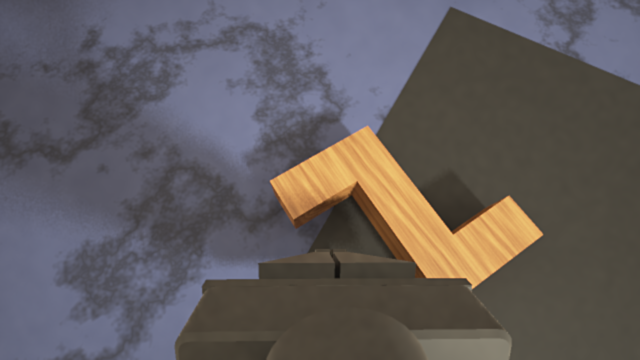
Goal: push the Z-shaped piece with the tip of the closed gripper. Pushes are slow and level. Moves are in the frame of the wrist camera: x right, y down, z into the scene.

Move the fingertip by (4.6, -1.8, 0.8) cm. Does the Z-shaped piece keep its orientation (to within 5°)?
No

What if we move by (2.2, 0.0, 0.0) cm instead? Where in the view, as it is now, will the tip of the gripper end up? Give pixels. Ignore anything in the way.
(372, 256)

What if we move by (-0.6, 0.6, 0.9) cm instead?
(320, 262)

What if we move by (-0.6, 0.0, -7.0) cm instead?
(319, 311)
